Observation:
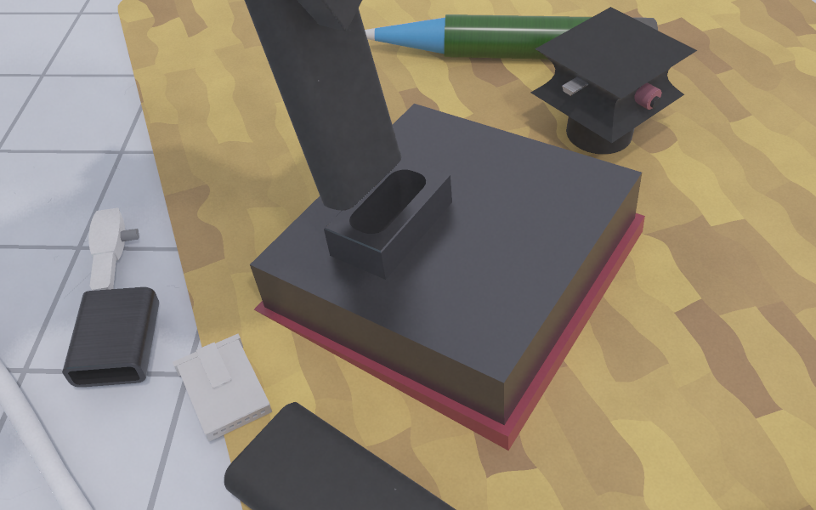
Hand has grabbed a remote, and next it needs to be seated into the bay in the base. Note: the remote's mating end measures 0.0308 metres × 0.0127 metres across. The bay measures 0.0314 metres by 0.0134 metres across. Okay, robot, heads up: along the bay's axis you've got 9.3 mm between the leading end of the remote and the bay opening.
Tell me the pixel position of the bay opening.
(388, 200)
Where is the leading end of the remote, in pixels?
(363, 181)
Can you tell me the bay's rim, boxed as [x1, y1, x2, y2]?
[349, 169, 425, 233]
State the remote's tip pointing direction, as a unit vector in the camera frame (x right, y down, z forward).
[0.23, 0.74, 0.63]
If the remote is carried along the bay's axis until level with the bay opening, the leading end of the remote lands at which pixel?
(367, 204)
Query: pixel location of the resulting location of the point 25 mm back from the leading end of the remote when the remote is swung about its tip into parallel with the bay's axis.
(352, 115)
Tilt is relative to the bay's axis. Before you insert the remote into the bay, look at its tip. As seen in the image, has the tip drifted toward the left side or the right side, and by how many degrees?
The right side, 7 degrees
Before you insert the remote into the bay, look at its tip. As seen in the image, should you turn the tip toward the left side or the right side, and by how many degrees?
The left side, 7 degrees
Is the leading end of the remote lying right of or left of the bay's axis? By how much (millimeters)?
left, 6.6 mm
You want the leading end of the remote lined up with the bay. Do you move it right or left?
right
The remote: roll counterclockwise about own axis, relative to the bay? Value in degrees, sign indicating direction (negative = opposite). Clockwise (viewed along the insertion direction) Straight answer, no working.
-2
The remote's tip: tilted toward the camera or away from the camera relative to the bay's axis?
toward
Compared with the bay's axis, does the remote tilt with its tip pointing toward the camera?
yes
